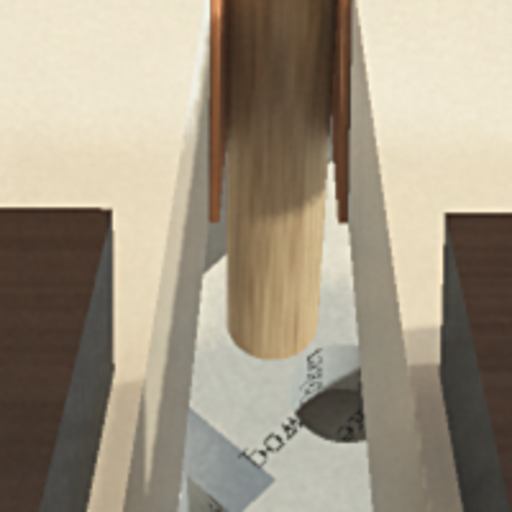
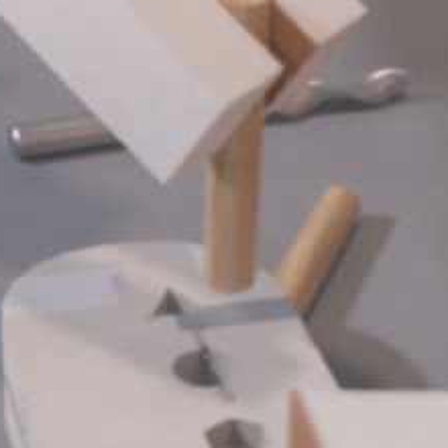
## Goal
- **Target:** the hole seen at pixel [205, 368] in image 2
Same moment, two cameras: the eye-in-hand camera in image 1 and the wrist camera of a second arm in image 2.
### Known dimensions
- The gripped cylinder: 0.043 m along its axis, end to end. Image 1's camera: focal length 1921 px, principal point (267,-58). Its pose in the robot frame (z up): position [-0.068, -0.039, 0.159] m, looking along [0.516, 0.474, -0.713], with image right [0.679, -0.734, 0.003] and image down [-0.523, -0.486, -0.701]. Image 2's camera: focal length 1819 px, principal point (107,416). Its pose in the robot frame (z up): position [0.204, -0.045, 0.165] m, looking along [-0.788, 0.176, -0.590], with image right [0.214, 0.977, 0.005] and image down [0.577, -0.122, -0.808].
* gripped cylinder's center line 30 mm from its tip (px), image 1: (279,74)
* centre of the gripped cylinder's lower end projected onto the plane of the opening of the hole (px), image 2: (225,347)
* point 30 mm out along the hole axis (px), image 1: (358,172)
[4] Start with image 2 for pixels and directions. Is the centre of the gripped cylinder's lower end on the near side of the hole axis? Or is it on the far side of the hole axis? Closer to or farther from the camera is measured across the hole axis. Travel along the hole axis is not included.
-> far side
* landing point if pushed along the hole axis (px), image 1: (271,397)
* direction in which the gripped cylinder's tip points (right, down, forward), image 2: [0.00, 0.80, 0.60]
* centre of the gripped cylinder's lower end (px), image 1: (272,320)
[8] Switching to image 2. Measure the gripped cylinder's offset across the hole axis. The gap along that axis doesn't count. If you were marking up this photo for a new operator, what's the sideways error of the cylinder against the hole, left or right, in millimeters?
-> Right, 3 mm
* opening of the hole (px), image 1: (345,392)
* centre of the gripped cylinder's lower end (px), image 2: (229,279)
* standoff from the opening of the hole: 12 mm
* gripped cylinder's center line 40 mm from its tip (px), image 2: (240,13)
